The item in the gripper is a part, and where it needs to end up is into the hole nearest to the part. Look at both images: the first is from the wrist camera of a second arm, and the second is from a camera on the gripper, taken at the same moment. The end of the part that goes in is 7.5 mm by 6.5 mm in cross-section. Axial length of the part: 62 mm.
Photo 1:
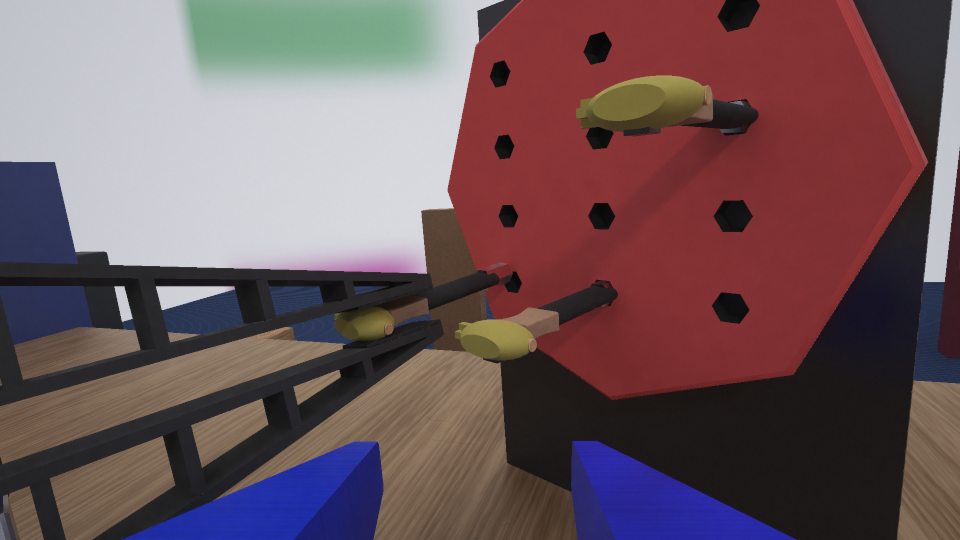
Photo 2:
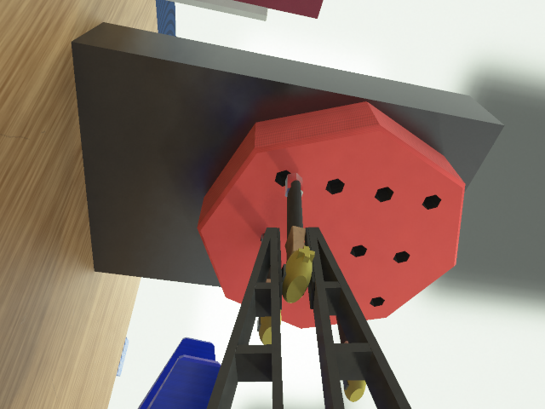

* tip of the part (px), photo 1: (505, 272)
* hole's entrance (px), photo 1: (512, 281)
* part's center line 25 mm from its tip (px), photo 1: (451, 291)
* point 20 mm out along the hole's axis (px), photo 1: (471, 294)
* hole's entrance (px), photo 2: (284, 178)
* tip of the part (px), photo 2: (293, 179)
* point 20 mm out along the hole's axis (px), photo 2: (286, 206)
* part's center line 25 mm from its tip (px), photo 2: (294, 214)
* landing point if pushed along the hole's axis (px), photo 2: (293, 177)
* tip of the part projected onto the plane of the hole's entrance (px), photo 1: (508, 271)
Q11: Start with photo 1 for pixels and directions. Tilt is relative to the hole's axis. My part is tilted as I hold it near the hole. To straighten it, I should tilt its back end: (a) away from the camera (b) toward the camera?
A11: b
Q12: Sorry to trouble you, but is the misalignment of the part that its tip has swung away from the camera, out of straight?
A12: No
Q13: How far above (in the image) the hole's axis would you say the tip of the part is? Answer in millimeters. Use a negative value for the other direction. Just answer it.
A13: 4
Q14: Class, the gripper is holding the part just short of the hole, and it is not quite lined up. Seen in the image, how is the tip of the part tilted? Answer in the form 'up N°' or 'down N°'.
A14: up 2°
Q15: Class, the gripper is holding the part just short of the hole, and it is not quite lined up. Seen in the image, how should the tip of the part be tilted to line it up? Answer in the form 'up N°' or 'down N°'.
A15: down 2°
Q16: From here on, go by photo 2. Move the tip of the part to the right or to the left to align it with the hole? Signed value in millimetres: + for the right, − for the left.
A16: -4
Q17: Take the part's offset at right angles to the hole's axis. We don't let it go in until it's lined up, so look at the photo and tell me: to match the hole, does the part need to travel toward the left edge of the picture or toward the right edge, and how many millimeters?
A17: Toward the left edge, 4 mm
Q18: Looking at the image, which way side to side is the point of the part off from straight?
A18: Right
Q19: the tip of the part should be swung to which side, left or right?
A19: left
